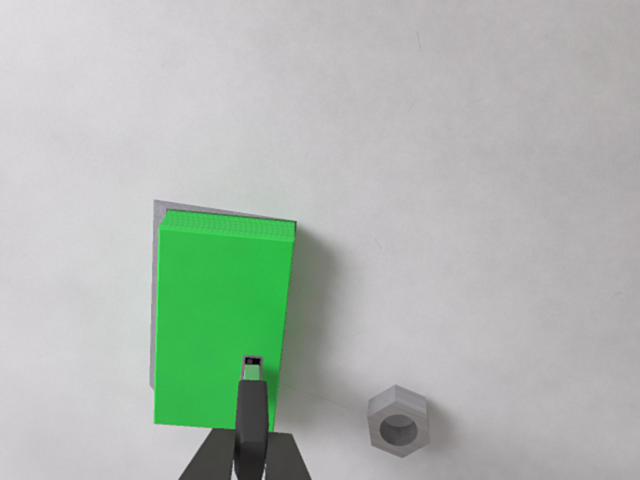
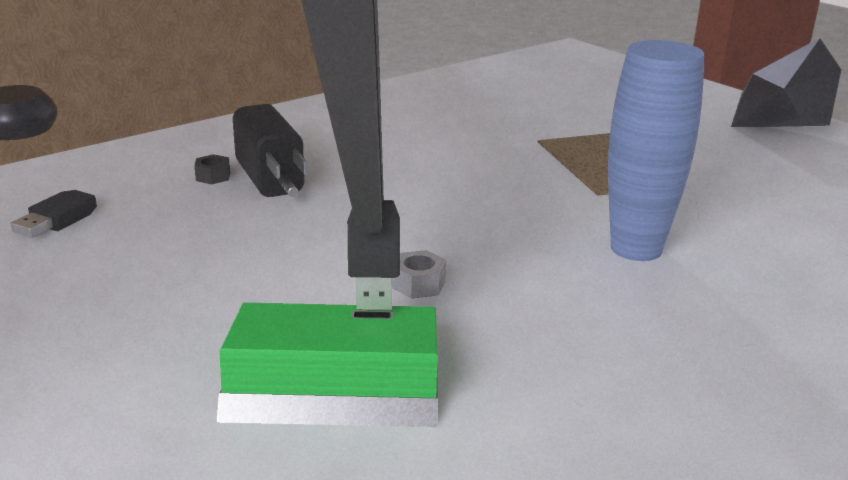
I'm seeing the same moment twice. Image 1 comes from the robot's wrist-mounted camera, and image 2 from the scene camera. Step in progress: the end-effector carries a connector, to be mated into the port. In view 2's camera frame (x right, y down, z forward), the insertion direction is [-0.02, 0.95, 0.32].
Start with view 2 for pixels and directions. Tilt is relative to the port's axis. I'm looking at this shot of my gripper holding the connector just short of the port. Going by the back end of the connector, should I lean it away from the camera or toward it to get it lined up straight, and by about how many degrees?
Toward the camera, 4°

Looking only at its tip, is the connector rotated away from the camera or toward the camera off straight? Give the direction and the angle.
Toward the camera, 4°

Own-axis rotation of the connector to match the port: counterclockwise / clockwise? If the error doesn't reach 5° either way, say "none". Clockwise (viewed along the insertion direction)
none

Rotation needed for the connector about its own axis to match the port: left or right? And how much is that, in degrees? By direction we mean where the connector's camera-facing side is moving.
0°

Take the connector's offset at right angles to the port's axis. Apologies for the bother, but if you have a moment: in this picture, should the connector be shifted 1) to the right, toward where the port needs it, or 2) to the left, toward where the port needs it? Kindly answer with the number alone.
2

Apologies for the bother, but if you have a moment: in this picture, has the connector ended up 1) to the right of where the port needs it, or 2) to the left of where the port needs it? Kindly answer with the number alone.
1

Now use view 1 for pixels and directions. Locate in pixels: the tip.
x=250, y=381

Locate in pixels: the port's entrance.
x=251, y=374

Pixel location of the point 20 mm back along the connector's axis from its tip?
x=251, y=421

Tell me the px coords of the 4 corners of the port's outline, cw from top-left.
x=245, y=356, x=261, y=358, x=257, y=391, x=242, y=390

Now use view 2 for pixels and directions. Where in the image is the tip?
x=374, y=307

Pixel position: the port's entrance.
x=372, y=314

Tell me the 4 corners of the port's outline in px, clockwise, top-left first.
x=354, y=311, x=390, y=312, x=390, y=318, x=353, y=317

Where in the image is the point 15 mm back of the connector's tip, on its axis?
x=374, y=265

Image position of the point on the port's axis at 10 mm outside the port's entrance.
x=372, y=287

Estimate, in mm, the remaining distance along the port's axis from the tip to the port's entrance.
3 mm

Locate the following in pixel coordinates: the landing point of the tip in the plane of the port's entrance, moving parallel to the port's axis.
x=374, y=314

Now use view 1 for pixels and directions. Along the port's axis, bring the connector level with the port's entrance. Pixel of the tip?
x=251, y=376
